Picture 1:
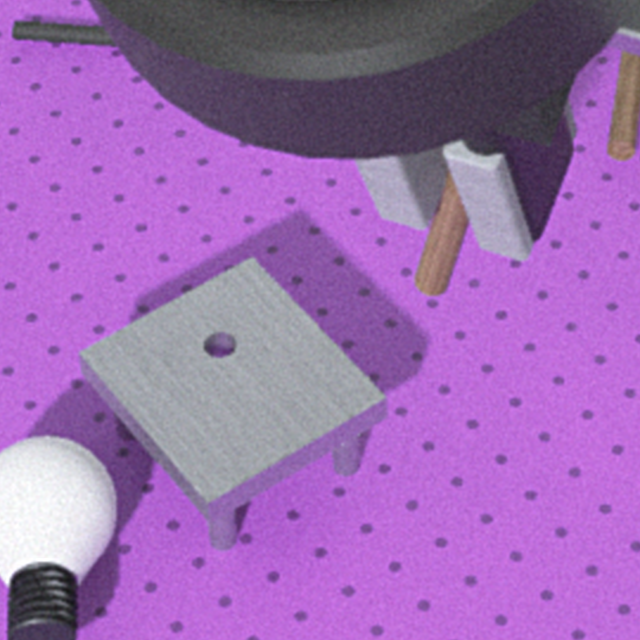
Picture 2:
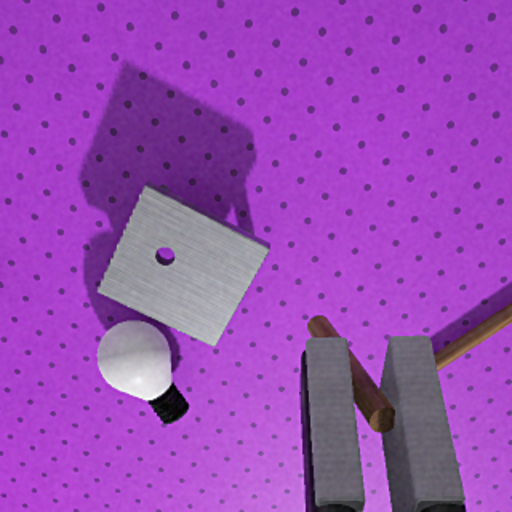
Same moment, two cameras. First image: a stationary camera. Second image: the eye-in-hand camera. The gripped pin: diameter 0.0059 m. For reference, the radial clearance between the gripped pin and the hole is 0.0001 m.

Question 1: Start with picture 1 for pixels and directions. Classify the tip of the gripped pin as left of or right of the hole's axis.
right
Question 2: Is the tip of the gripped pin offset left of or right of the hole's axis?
right
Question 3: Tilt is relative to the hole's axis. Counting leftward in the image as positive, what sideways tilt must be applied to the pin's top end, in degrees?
11°
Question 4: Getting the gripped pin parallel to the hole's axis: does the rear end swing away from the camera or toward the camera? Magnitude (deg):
6° away
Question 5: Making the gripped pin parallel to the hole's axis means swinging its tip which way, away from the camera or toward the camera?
toward
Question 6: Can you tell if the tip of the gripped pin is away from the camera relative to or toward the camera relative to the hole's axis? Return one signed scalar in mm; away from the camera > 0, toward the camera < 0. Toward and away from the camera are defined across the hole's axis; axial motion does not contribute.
-24.3
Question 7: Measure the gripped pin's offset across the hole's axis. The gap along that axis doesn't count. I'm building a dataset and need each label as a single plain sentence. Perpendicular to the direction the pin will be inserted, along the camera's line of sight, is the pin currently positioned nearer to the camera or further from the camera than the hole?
It is positioned nearer to the camera.
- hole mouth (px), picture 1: [220, 344]
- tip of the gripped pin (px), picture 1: [431, 282]
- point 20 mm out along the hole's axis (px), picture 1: [213, 270]
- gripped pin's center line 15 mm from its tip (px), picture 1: [449, 226]
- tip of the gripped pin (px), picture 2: [318, 325]
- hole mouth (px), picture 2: [165, 256]
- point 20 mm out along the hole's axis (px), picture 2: [156, 280]
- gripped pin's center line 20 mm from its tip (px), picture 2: [343, 361]
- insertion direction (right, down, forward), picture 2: [0.04, -0.46, 0.89]
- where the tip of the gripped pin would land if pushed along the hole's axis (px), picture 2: [307, 268]
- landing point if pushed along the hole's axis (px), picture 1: [431, 441]
